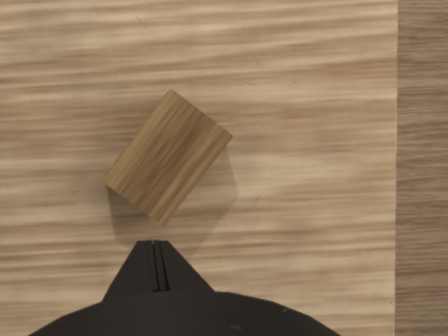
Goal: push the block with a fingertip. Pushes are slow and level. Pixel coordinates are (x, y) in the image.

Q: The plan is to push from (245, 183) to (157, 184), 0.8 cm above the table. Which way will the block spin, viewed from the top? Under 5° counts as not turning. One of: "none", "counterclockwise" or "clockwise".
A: clockwise
